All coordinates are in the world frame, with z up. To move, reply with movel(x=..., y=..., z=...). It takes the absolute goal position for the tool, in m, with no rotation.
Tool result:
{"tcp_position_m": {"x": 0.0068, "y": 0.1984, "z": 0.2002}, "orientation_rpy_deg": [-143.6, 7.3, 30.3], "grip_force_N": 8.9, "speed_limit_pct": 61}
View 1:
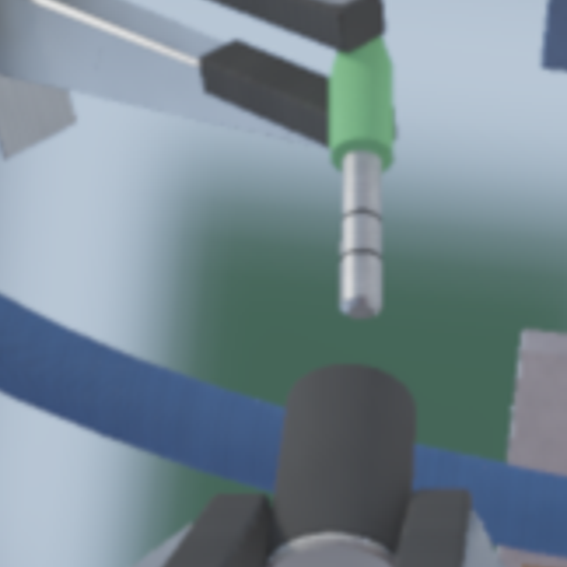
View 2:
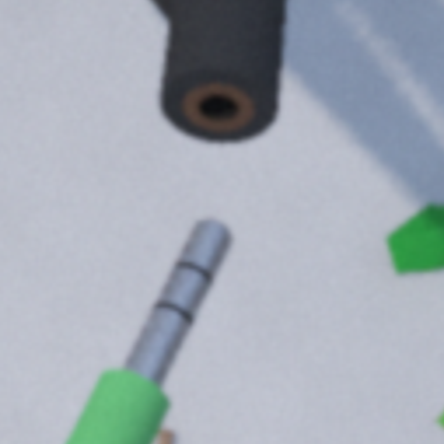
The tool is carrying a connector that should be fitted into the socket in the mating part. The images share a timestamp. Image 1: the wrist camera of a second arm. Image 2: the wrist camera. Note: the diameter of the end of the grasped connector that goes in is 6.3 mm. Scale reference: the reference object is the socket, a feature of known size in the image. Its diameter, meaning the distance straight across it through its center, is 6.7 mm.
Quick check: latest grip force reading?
8.9 N

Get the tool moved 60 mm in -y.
movel(x=0.0068, y=0.1384, z=0.2002)
